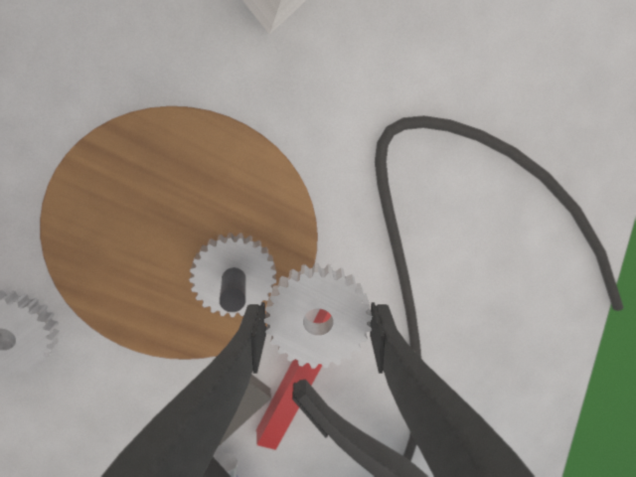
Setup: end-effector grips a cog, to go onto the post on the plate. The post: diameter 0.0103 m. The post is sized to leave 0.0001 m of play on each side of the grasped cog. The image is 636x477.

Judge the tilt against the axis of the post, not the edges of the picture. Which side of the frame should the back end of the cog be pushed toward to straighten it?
Right

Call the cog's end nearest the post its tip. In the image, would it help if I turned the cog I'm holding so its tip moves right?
No

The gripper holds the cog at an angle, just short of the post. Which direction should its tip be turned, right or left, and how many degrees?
Left, 10 degrees

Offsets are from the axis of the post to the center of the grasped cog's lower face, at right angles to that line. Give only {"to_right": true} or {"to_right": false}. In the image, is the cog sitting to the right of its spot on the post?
{"to_right": true}
